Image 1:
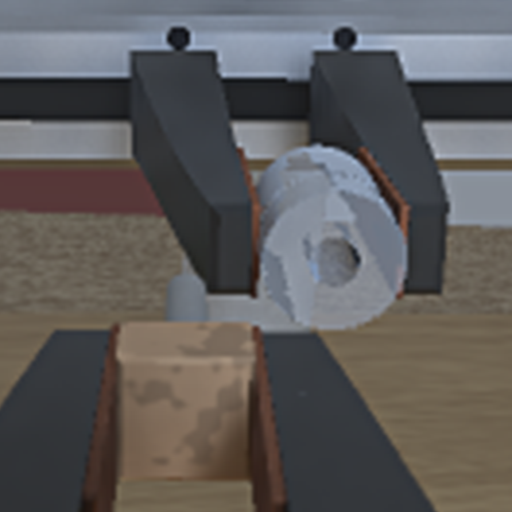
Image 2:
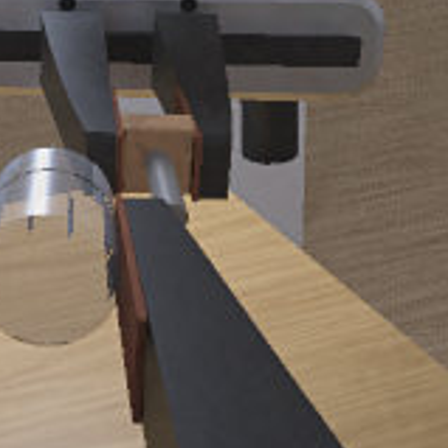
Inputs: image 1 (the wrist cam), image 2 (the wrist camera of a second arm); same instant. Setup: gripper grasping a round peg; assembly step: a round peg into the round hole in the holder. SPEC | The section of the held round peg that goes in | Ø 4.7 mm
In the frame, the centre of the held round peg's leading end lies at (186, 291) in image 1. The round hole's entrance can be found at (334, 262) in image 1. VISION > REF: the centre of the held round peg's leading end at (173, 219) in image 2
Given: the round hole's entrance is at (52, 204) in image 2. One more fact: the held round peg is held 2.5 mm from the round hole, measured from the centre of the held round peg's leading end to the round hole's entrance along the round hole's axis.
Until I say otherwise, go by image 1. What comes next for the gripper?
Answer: Move the round peg 17.7 mm to the right. Then guide it straight in.
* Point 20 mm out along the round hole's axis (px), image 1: (358, 326)
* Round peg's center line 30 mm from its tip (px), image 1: (185, 405)
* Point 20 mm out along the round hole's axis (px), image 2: (55, 157)
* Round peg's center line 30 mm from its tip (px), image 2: (155, 151)
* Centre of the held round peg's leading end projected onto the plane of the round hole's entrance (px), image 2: (175, 226)
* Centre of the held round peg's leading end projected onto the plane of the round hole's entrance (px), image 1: (186, 283)
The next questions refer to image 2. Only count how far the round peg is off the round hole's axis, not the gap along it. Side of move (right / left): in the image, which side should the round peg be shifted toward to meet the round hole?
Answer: Left
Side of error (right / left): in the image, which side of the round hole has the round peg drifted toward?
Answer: Right
